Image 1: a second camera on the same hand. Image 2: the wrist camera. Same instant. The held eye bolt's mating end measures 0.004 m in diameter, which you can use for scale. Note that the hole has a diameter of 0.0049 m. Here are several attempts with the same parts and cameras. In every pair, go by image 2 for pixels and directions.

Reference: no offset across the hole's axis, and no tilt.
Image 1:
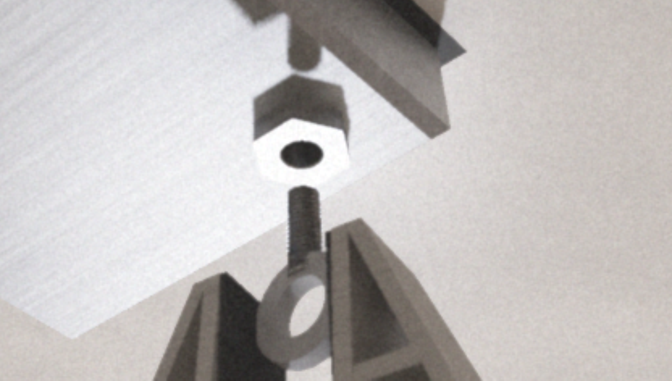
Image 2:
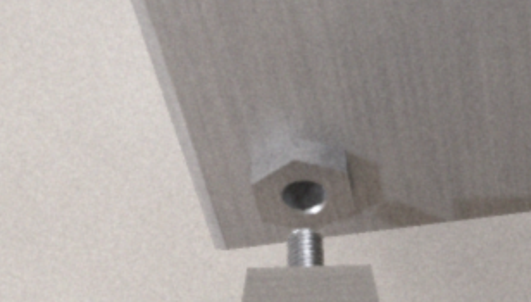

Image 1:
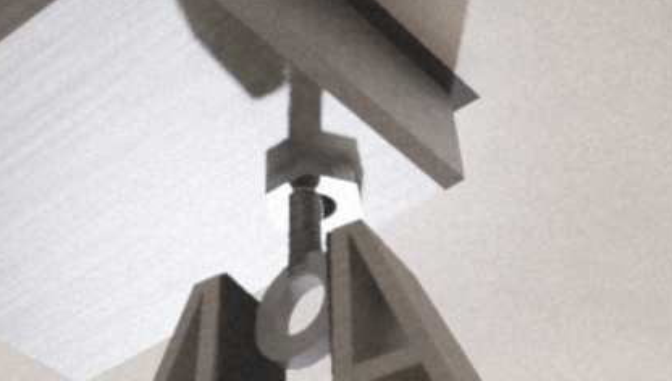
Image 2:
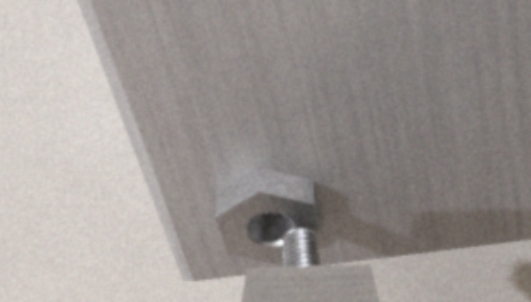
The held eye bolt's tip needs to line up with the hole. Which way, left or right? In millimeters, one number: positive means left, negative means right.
+3
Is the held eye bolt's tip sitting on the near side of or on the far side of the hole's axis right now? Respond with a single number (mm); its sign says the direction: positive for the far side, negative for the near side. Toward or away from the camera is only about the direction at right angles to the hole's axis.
0
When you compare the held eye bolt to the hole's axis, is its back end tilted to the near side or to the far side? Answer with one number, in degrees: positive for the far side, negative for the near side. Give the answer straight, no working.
+1
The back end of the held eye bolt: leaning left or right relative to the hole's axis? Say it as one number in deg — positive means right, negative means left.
+3

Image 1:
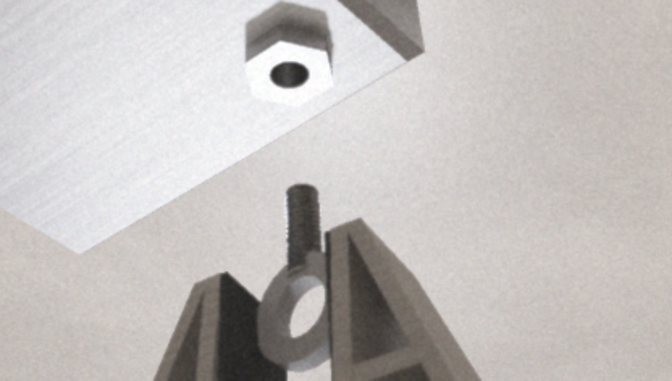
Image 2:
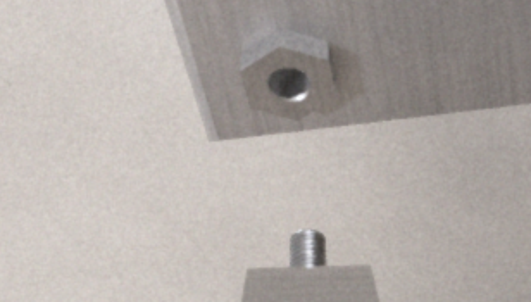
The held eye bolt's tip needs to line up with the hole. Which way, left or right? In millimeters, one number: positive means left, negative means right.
+2
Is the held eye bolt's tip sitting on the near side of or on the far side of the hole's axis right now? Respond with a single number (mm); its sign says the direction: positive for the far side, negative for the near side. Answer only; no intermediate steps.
+2
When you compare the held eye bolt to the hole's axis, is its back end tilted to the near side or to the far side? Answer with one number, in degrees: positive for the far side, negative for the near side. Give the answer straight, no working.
0
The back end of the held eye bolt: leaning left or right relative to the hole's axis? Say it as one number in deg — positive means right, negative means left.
0

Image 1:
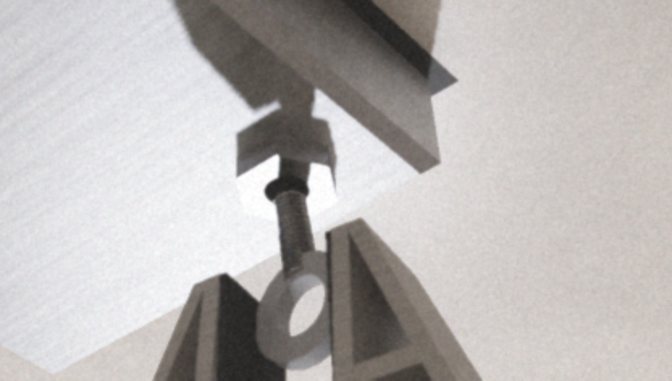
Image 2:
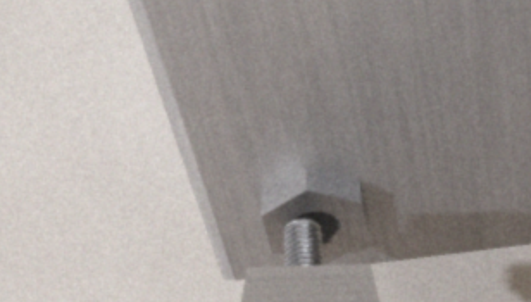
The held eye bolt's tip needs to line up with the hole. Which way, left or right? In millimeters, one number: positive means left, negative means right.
-1
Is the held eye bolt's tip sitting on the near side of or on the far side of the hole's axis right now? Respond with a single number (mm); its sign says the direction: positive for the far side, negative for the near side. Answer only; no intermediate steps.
0
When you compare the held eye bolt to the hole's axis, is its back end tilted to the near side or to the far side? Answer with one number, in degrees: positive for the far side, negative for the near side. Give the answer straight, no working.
+7
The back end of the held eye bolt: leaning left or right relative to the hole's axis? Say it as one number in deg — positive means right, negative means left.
+1
